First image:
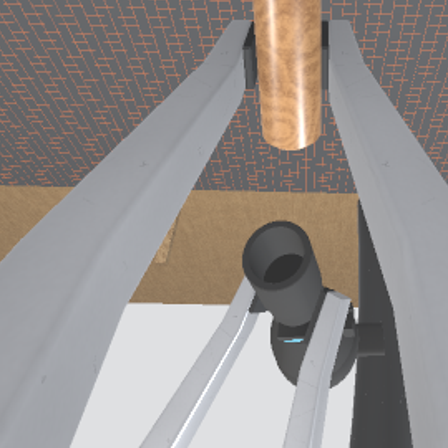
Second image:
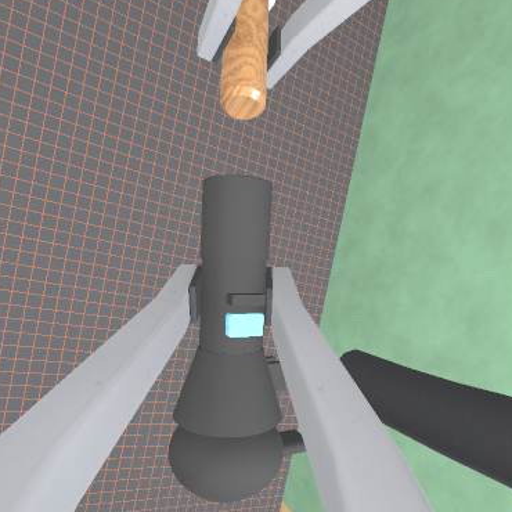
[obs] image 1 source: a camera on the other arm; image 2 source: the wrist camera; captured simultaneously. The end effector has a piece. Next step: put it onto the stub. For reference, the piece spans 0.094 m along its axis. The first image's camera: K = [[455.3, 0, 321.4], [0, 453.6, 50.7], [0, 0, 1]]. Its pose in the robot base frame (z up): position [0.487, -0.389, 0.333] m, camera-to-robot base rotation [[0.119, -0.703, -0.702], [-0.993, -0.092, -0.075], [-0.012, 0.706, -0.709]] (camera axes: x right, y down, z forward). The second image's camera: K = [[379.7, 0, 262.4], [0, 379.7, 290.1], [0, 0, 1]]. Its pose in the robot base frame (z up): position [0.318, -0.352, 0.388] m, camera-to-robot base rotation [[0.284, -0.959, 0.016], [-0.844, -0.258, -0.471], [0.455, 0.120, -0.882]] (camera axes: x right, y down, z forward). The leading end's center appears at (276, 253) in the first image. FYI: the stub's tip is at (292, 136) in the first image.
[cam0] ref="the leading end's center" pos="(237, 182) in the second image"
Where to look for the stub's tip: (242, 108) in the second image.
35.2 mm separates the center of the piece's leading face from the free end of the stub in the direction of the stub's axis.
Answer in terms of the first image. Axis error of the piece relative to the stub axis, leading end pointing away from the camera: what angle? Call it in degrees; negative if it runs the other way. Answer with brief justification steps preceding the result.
Leading end at (276, 253)
50 mm back along its center line: (303, 311)
If it were straight, that would be at (283, 353)
The difference has a component of 35.6 px farther from the camera
At about 2.8 px/mm, that's 35.6 / 2.8 = 12.7 mm
Its tail end leans asin(12.7 / 50) = 15° that way, so its leading end points closer to the camera
So: -15

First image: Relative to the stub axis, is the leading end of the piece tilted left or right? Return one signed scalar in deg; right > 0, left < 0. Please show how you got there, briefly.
Leading end at (276, 253)
50 mm back along its center line: (303, 311)
If it were straight, that would be at (283, 353)
The difference has a component of 22.8 px right
At about 2.83 px/mm, that's 22.8 / 2.83 = 8.1 mm
Its tail end leans asin(8.1 / 50) = 9° that way, so its leading end points left
So: -9

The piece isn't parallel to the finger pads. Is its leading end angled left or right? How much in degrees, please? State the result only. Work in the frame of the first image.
Right, 1°

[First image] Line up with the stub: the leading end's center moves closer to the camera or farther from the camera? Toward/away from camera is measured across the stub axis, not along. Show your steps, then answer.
The first image: leading end at (276, 253), stub at (292, 136)
The second image: leading end at (237, 182), stub at (242, 108)
Let g be the gap along the axis, d the offset away from the first image's camera, and s the offset to the right in the first image
s ≈ -6.1 mm
In the first image it looks 33.7 mm out along the axis: 0.79 g - 0.61 d - 0.02 s = 33.7
In the second image it looks 20.3 mm out along the axis: 0.78 g + 0.54 d + 0.33 s = 20.3
Solving: g = 35.2 mm, d = -9.5 mm
So: Farther
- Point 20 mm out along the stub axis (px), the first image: (294, 190)
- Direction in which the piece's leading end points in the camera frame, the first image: [-0.13, -0.73, -0.67]
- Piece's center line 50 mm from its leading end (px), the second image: (230, 347)
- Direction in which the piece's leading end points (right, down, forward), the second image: [0.05, -1.00, -0.07]
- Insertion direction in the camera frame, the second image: [0.03, -0.97, 0.23]
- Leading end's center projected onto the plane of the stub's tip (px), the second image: (242, 83)
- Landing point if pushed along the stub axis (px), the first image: (270, 160)
